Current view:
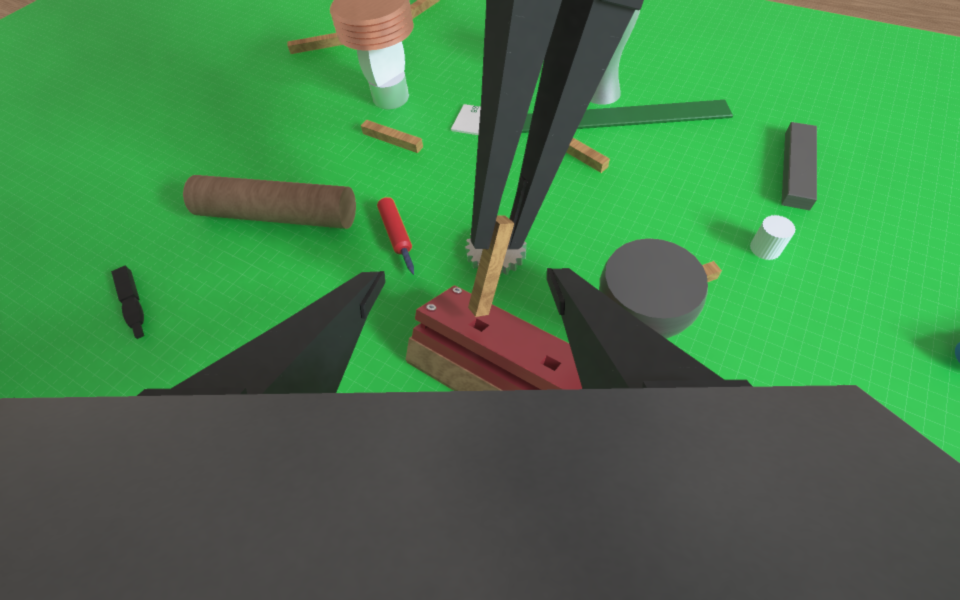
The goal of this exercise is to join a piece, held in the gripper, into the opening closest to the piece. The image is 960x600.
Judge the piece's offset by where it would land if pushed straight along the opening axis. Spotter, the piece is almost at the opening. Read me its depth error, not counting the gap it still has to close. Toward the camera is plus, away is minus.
+1.5 mm

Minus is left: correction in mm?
2.0 mm

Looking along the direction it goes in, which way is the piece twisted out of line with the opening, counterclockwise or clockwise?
It's twisted 28.2° clockwise out of line.

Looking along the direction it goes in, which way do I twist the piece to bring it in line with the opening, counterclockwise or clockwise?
Twist it 28.2° counterclockwise.
